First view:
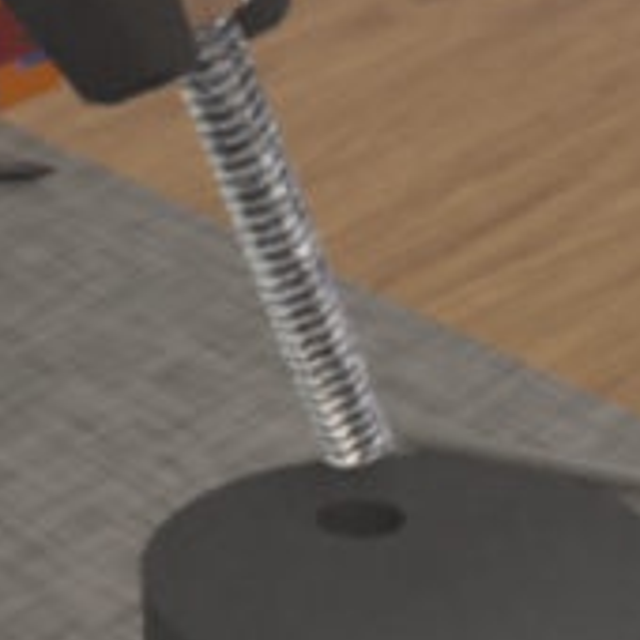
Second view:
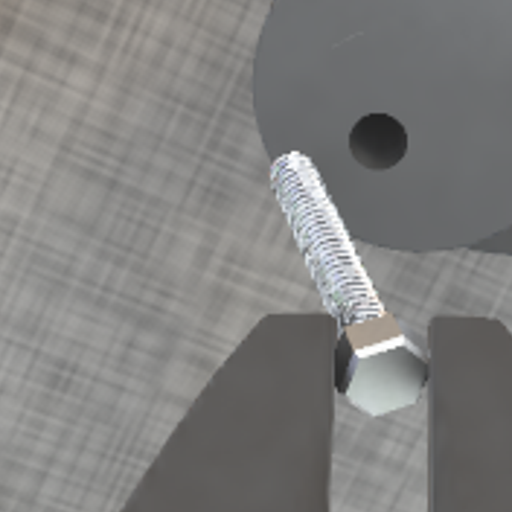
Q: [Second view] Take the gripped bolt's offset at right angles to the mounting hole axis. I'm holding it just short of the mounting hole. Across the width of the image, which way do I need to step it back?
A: To the right.
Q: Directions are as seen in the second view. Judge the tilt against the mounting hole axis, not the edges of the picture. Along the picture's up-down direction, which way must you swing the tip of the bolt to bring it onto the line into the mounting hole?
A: Downward
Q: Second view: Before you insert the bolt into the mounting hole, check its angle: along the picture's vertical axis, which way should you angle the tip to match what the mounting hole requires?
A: Down
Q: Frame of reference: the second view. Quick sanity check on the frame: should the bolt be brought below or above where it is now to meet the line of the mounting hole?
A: Above
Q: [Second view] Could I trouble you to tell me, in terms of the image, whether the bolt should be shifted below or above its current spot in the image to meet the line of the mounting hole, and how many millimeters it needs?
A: Above, 3 mm
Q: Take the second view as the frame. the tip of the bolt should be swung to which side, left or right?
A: right
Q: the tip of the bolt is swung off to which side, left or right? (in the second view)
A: left
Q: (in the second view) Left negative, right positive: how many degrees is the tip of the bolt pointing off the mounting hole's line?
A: -16°
